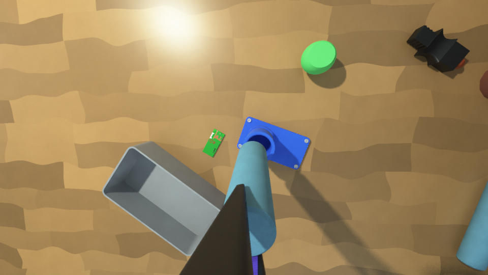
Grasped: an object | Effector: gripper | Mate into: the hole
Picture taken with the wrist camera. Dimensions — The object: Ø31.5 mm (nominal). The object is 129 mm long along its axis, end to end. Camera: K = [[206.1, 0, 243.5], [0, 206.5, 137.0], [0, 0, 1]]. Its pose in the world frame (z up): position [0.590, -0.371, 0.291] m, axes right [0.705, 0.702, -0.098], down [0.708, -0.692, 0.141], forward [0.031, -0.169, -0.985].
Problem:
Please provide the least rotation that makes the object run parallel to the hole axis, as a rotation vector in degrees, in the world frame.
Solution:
[-3, -6, 0]
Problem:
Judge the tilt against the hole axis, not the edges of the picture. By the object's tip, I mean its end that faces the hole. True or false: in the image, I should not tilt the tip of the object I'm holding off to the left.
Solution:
True
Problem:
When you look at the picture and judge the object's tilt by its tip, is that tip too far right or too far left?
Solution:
The tip is too far left.
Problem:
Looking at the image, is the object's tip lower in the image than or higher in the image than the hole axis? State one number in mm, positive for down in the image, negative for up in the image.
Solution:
2
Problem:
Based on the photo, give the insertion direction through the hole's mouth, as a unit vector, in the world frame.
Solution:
[0.00, 0.00, -1.00]
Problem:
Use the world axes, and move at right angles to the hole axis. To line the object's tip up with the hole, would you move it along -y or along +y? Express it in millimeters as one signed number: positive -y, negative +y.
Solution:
-6
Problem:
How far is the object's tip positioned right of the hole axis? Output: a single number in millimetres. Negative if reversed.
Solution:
-6
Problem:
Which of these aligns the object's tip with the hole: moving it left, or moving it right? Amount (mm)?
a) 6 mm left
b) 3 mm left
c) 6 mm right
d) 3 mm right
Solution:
c
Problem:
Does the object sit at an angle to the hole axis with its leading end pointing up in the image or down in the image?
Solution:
Up
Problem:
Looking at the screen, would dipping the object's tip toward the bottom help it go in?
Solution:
Yes
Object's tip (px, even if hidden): (252, 154)
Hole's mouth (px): (258, 147)
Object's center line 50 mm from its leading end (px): (251, 172)
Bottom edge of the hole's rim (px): (258, 160)
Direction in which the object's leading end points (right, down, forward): [0.07, -0.25, 0.97]
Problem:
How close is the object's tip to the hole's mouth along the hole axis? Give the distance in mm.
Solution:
Can't tell exactly when looking along the axis: probably 13 to 40 mm. A look from the side would help.
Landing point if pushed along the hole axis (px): (253, 149)
